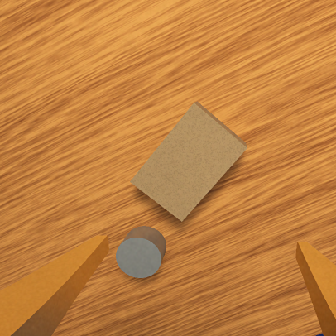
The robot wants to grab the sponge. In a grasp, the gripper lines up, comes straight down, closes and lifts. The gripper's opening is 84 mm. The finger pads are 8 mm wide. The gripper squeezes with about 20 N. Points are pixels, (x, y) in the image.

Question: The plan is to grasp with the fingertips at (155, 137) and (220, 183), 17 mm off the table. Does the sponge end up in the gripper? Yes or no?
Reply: Yes
